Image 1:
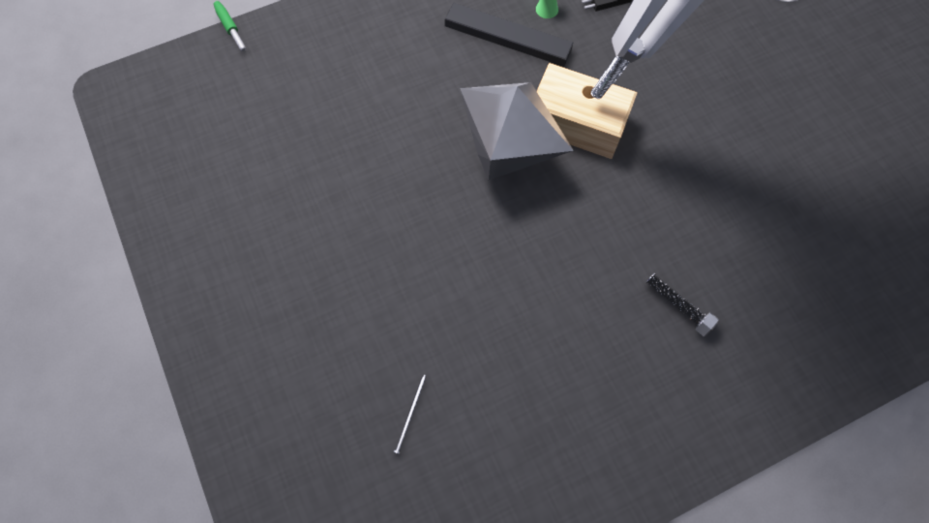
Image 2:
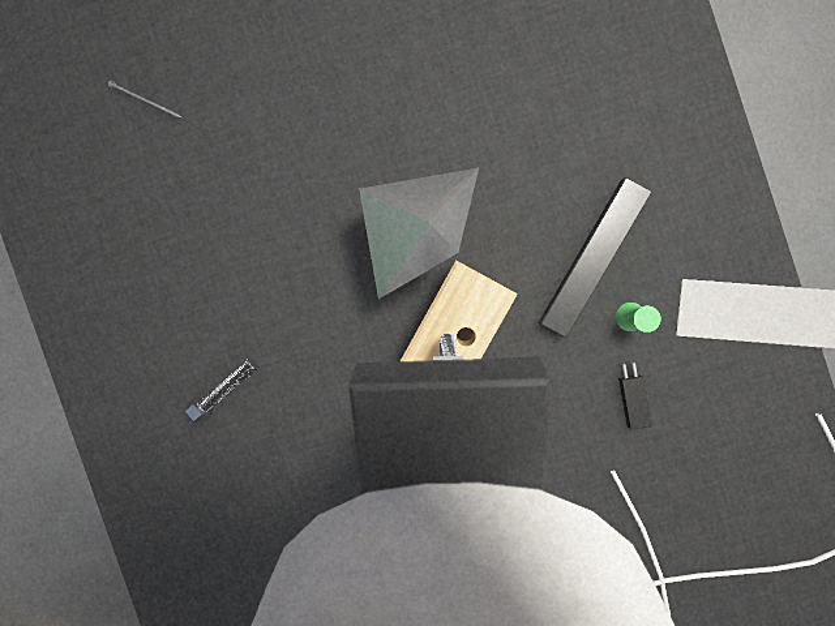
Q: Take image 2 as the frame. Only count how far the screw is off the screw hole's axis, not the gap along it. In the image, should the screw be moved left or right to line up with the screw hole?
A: Right
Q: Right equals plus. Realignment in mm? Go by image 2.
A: 9.0 mm
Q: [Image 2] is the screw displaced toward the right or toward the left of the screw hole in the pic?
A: toward the left
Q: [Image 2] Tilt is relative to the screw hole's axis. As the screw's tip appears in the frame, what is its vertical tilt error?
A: Tip tilted up
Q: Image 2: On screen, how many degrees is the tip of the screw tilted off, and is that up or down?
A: 16°, up
